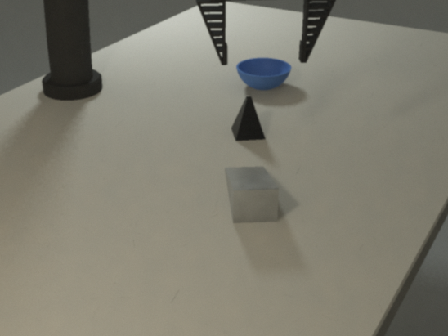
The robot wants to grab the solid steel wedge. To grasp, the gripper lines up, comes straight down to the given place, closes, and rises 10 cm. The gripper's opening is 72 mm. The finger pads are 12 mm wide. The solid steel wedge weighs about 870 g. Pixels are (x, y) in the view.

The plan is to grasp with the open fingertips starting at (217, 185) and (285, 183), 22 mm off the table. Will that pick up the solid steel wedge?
Yes
